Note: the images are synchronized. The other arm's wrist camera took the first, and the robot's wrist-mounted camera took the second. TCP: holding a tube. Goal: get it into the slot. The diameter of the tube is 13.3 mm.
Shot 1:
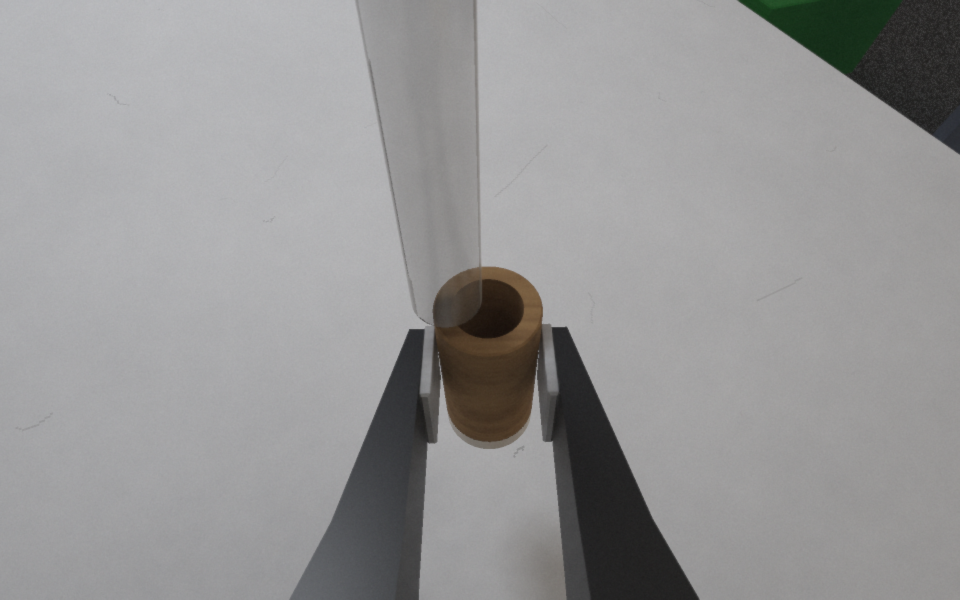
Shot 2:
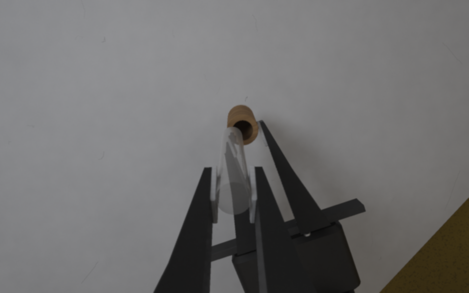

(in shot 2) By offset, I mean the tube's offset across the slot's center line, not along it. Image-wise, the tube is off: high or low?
Low
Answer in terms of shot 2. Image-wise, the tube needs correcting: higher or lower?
Higher
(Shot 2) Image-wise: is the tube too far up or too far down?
Too far down
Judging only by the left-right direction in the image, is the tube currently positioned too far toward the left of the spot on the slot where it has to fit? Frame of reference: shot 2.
Yes
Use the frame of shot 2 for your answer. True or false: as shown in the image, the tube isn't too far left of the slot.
False
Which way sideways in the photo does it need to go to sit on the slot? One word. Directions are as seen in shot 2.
right
